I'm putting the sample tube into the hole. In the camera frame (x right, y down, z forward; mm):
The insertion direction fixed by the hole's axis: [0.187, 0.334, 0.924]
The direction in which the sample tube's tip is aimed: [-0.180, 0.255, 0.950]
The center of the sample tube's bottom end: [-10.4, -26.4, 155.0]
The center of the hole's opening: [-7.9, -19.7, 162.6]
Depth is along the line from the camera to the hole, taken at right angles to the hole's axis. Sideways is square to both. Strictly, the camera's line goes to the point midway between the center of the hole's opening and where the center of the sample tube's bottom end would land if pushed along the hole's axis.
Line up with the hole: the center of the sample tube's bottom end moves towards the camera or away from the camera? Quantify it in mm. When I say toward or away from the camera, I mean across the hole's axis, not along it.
towards, 4 mm

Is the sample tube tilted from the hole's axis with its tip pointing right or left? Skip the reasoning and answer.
left

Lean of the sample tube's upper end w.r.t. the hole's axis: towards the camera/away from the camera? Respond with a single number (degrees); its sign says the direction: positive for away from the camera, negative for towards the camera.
-14
